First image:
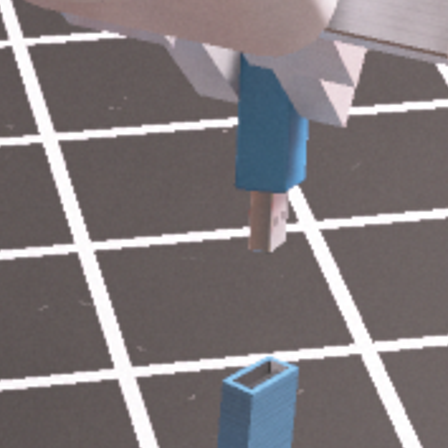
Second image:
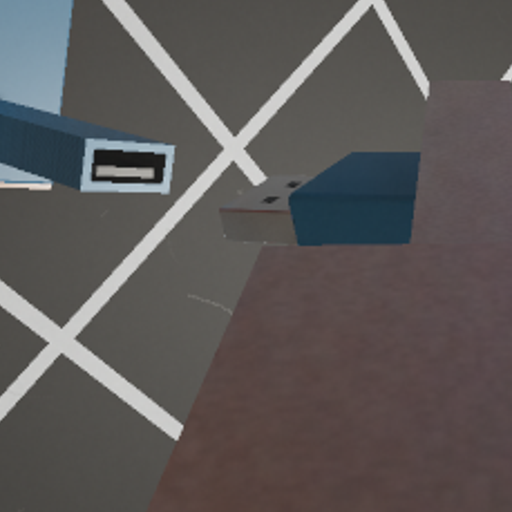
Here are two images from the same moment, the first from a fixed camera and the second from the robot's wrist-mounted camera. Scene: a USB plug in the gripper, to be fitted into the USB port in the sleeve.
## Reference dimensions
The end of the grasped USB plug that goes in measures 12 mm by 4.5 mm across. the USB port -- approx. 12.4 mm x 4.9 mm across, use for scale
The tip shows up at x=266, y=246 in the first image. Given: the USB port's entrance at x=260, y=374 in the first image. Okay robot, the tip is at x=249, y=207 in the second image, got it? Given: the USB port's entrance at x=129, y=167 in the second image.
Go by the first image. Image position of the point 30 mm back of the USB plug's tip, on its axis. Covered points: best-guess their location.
x=274, y=91
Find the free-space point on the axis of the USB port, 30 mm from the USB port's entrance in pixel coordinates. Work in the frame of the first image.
x=272, y=239
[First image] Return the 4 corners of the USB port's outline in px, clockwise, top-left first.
x=231, y=380, x=270, y=359, x=289, y=367, x=251, y=389
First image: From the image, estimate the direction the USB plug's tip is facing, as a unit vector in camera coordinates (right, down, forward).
[-0.04, 0.97, 0.24]
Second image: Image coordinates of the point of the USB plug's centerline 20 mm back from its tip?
x=383, y=211
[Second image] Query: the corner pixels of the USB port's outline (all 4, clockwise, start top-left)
x=93, y=148, x=166, y=153, x=162, y=184, x=89, y=181
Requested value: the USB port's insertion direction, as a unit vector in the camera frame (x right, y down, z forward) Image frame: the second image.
[-0.80, -0.22, 0.55]
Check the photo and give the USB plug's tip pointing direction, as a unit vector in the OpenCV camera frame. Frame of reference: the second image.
[-0.91, -0.04, 0.41]
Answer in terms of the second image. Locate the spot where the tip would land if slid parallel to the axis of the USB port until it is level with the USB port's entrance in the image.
x=118, y=167
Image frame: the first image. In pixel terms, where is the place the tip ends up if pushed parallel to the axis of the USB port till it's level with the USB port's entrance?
x=255, y=377
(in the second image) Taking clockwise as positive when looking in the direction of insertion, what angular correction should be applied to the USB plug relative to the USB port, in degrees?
22°
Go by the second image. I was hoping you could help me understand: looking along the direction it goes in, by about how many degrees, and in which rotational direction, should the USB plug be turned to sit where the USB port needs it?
22° clockwise
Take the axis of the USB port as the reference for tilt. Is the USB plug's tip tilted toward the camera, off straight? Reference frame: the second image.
Yes.
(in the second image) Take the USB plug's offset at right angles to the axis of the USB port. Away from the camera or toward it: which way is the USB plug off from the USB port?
toward
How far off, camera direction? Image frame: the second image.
1.8 mm too close to the camera.
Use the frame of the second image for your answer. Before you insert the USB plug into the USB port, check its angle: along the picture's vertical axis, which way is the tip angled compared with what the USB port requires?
Down
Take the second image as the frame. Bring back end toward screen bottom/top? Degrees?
Toward screen bottom, 12°
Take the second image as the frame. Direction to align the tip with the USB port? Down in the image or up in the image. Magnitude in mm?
Up, 0.5 mm
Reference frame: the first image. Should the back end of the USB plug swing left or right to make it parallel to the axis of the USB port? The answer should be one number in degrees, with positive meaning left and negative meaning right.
-2
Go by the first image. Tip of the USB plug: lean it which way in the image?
Left
